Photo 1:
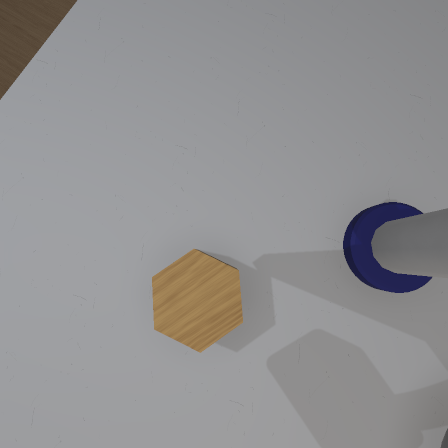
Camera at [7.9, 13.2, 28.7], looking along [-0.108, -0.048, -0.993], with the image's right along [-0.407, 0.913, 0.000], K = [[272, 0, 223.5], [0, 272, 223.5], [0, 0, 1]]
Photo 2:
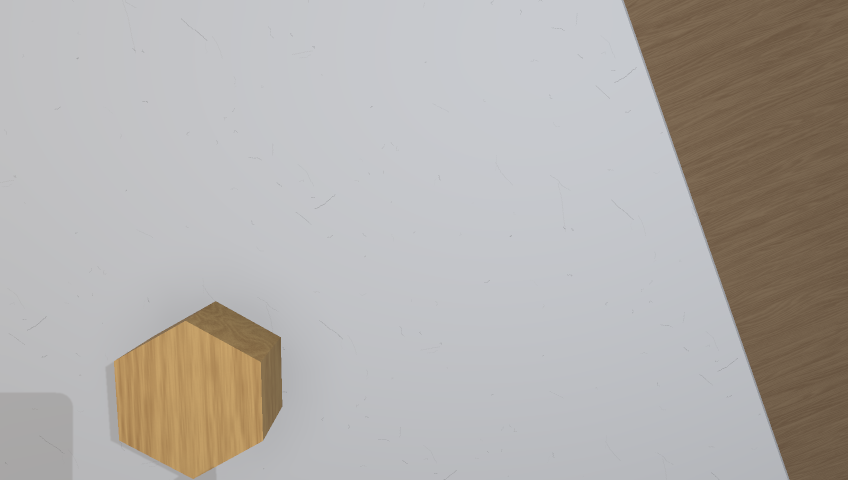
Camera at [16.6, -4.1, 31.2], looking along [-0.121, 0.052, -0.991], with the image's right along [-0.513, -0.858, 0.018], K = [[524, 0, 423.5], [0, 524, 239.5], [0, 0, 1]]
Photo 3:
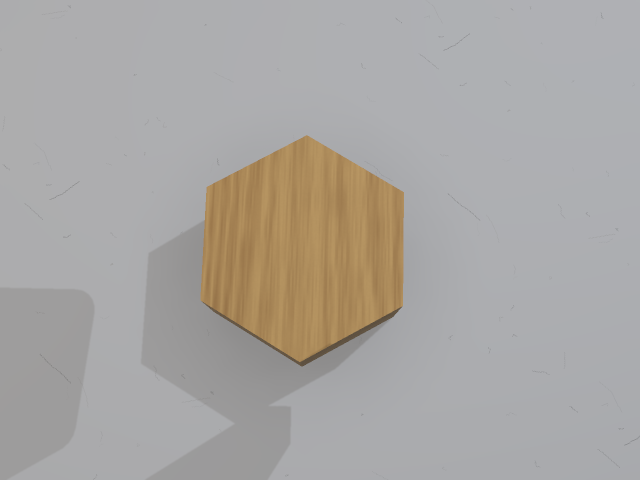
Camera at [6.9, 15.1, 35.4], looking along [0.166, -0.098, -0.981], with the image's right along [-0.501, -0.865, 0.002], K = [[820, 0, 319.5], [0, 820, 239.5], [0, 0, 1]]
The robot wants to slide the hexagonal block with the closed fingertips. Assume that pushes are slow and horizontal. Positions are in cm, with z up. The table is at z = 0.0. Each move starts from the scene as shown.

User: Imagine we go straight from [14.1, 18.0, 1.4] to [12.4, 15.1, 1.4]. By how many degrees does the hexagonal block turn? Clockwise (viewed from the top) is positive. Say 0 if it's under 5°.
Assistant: -6

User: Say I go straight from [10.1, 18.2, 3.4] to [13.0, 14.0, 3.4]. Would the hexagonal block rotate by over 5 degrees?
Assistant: Yes
